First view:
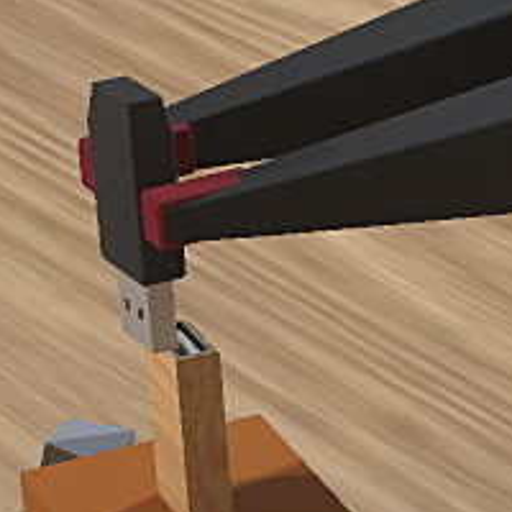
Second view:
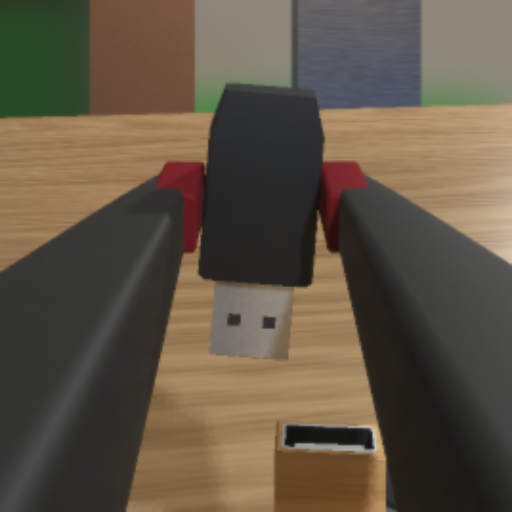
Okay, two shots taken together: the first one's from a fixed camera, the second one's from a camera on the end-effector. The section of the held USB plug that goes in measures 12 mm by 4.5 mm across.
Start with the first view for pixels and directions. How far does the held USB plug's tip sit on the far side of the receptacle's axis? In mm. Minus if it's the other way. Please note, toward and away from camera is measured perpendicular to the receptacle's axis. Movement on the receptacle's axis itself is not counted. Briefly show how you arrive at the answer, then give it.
The first view: tip at (150, 340), receptacle at (180, 338)
The second view: tip at (248, 350), receptacle at (329, 437)
Let g be the gap along the axis, d the offset away from the first view's camera, and s the offset to the right in the first view
s ≈ -4.8 mm
In the first view it looks 0.2 mm out along the axis: 0.9 g + 0.44 d = 0.2
In the second view it looks -12.3 mm across the axis (right is positive): 0.96 d - 0.3 s = -12.3
Solving: g = 7.2 mm, d = -14.3 mm
=> -14.3
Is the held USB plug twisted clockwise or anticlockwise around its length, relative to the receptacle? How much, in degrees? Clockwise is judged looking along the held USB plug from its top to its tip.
4° anticlockwise
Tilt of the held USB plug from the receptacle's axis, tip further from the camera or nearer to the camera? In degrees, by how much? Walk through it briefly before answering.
Tip at (150, 340)
30 mm back along its center line: (132, 155)
If it were straight, that would be at (134, 161)
The difference has a component of 6.7 px further from the camera
At about 2.58 px/mm, that's 6.7 / 2.58 = 2.6 mm
Its top leans asin(2.6 / 30) = 5° that way, so its tip points nearer to the camera
=> 5° nearer
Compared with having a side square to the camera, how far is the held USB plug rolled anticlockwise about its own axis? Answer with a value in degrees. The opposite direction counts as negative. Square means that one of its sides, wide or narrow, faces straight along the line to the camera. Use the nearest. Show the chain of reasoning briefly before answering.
Across its tip, its midline runs from (137, 343) to (163, 337)
Square to the camera, that would run from (136, 341) to (165, 338)
So it's rolled about 22° anticlockwise
=> +22
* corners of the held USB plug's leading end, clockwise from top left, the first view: (122, 331), (148, 325), (179, 348), (153, 355)
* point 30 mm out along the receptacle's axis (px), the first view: (165, 166)
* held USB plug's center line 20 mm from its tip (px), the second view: (259, 221)
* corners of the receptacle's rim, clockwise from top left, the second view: (285, 425), (371, 428), (374, 450), (284, 446)
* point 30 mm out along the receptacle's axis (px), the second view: (329, 224)
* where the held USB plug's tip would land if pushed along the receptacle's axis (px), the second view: (248, 396)
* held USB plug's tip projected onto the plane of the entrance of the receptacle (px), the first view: (154, 381)
